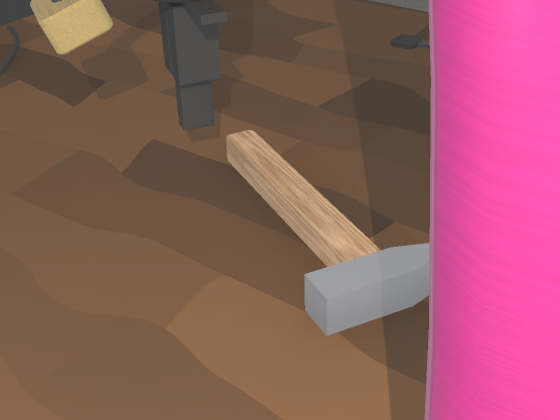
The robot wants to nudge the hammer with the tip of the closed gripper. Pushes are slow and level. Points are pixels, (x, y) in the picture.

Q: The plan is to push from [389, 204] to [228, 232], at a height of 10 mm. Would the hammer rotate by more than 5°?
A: Yes.
